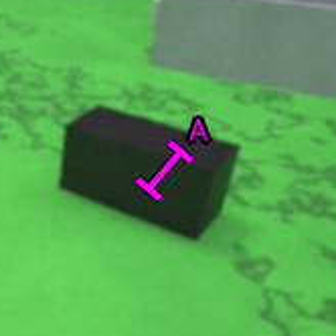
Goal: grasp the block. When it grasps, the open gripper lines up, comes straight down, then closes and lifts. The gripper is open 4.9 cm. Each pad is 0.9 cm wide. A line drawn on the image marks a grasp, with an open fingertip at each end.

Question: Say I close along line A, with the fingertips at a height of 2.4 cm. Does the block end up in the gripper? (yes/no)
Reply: yes
